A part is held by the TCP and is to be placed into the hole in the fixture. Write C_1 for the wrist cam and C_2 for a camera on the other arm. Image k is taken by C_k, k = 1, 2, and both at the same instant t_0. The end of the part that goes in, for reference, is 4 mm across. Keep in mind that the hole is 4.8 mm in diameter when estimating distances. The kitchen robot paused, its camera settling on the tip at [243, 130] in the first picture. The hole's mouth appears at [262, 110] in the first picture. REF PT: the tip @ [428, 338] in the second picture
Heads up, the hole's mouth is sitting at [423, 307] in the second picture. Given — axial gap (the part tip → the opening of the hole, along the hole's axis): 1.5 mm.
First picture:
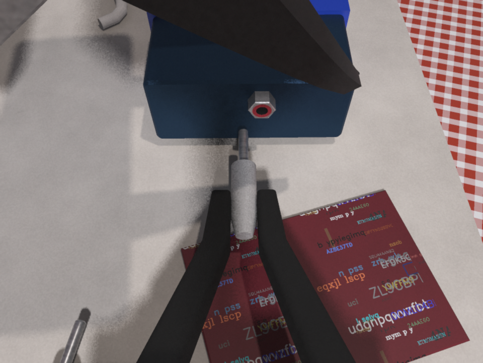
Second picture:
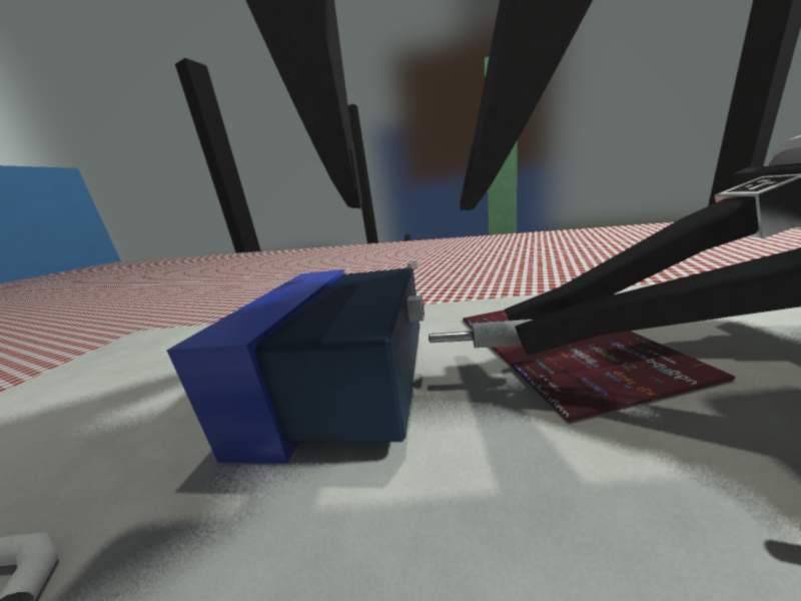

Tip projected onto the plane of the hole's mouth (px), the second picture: [425, 338]
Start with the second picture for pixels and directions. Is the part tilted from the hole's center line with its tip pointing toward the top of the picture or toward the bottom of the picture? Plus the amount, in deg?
0.0°
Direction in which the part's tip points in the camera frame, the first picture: [0.00, -0.85, 0.53]
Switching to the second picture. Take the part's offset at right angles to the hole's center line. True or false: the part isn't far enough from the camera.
True
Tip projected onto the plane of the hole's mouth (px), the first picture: [243, 128]
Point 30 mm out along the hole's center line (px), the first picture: [264, 173]
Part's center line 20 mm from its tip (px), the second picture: [478, 335]
